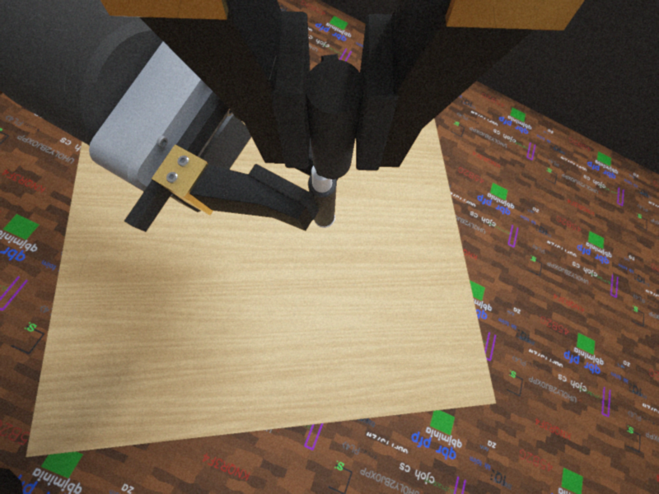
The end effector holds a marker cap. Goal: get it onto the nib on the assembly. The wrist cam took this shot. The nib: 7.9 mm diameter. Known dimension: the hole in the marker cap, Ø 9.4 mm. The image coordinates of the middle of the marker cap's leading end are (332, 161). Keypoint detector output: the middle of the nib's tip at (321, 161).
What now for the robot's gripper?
Move the marker cap 4 mm to the left and 2 mm away from the viewer. Then guide it straight on.
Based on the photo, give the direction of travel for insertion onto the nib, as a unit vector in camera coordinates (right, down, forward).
[0.00, 0.15, 0.99]
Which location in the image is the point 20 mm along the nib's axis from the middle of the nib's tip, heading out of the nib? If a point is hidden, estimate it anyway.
(319, 134)
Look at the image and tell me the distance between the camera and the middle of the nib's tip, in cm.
12.6 cm
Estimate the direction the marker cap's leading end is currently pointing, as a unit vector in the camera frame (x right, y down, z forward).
[0.00, 0.15, 0.99]
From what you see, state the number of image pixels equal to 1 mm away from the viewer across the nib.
2.8
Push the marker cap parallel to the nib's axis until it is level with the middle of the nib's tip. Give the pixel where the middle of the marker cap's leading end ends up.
(332, 166)
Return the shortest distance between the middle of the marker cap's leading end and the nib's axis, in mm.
4
